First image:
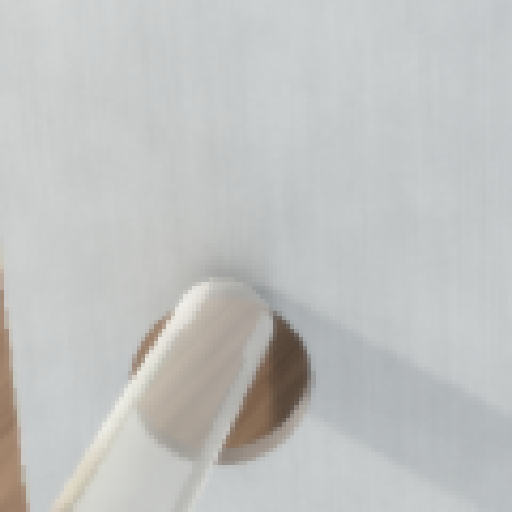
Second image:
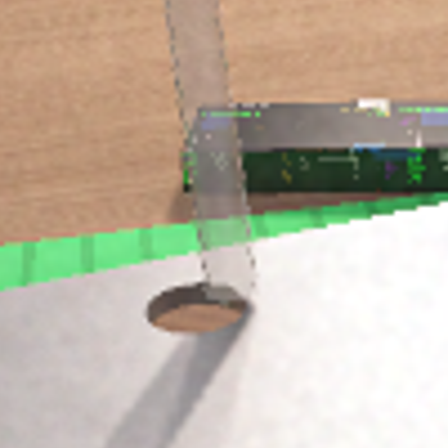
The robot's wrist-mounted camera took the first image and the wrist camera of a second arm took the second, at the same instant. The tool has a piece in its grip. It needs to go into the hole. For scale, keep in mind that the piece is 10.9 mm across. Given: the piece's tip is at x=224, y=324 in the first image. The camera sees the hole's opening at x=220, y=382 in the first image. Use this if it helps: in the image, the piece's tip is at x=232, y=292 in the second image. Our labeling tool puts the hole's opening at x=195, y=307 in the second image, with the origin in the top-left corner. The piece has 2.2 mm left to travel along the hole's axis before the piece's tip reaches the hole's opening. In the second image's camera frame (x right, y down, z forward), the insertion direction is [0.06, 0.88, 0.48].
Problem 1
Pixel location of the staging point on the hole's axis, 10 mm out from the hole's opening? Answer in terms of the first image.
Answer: x=223, y=413

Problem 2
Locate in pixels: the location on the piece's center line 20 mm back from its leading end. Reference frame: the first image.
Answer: x=190, y=386

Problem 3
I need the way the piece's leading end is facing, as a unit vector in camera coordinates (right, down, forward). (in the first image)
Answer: [0.36, -0.38, 0.86]

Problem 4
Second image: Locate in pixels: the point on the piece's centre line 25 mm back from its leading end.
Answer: x=215, y=173

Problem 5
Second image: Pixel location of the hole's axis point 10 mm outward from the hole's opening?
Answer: x=191, y=264

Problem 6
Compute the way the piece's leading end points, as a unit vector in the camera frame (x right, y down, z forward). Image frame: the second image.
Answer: [0.12, 0.95, 0.30]

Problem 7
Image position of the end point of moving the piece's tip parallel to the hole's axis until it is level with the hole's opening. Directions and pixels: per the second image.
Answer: x=233, y=301

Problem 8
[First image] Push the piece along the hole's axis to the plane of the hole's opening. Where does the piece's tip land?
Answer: x=223, y=318

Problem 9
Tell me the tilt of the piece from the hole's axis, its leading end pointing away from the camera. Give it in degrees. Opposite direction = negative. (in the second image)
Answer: -11

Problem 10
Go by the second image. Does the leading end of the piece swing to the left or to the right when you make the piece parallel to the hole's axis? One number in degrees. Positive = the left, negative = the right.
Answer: 3

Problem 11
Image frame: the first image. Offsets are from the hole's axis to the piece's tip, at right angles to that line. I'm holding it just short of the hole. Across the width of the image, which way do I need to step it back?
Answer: To the left.

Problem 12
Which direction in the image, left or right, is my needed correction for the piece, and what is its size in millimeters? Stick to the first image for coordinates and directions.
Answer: Left, 1 mm
